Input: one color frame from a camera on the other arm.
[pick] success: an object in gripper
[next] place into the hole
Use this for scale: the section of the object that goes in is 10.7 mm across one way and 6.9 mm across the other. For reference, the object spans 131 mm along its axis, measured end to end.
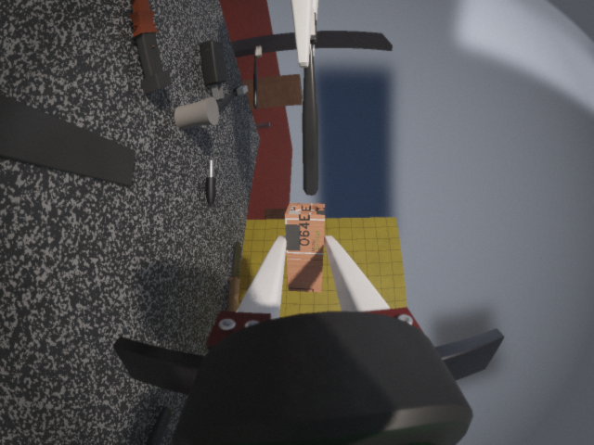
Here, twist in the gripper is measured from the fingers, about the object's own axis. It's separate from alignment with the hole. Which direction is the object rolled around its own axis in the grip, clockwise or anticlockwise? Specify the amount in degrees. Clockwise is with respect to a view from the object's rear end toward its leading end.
Hard to tell from this view: probably between 20° clockwise and 11° anticlockwise. A closer look or another angle would help.

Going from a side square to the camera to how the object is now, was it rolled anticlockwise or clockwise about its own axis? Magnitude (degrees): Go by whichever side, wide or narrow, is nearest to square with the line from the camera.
Hard to tell from this view: probably between 27° clockwise and 4° anticlockwise. I'd look again from closer, or from another side.

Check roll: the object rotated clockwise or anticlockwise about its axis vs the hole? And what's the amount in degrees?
Unclear from this view: somewhere between 24° clockwise and 7° anticlockwise. I'd look again from closer, or from another side.

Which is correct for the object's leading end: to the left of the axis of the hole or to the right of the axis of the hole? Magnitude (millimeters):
3.4 mm right

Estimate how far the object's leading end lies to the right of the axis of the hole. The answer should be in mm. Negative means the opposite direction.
3.4

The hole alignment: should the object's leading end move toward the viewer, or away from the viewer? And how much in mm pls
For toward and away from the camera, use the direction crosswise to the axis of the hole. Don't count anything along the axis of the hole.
1.9 mm away

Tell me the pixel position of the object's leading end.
(310, 194)

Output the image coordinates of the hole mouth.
(306, 208)

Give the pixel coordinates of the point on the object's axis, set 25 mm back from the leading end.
(310, 159)

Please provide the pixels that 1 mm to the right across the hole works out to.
1.4

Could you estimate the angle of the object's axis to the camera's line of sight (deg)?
74

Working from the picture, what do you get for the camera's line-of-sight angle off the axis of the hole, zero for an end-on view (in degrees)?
70

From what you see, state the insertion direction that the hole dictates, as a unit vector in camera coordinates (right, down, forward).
[0.01, 0.92, 0.40]

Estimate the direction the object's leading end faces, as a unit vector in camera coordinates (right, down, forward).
[0.02, 0.92, 0.39]

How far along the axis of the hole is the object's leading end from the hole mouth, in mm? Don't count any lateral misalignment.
11.2 mm

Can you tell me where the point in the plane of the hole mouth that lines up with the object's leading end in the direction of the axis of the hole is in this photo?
(310, 209)

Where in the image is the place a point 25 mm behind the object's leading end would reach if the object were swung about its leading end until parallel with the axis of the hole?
(310, 159)

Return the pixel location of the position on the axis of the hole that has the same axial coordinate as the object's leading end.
(306, 193)
